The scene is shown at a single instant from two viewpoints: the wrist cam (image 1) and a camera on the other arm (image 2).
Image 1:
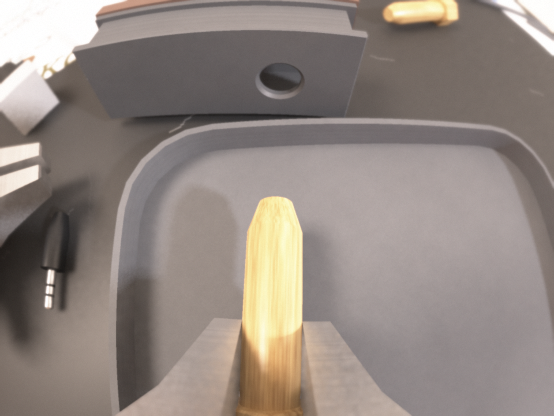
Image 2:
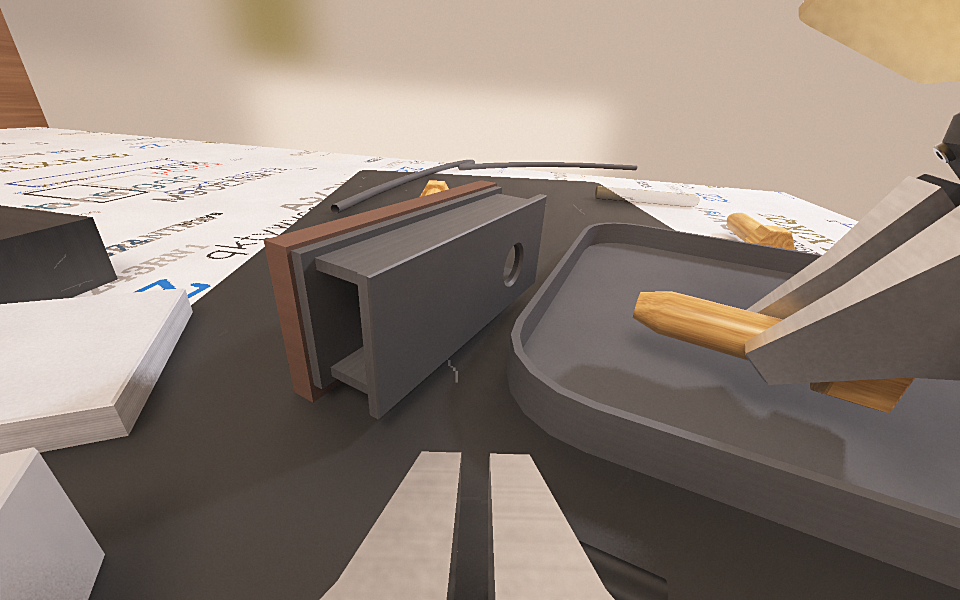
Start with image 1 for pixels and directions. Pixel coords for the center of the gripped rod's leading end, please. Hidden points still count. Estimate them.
x=275, y=204

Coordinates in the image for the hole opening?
x=279, y=81

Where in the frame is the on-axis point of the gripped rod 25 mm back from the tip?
x=272, y=301

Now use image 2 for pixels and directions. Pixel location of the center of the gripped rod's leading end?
x=636, y=305

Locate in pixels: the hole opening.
x=513, y=264

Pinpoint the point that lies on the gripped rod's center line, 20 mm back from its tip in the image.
x=705, y=324

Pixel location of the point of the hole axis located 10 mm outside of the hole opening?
x=539, y=271

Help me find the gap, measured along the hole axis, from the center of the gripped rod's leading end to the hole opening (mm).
44.0

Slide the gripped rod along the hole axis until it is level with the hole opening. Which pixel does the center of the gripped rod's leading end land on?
x=513, y=271

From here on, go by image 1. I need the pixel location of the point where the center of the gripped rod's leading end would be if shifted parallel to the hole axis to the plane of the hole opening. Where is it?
x=279, y=87

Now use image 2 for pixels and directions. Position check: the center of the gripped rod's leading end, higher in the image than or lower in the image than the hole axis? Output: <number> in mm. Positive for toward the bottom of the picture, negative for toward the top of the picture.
2.3

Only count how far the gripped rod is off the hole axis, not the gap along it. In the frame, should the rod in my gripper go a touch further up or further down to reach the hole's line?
up

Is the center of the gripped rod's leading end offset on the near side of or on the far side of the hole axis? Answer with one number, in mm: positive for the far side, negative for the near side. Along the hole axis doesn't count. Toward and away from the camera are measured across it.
0.9
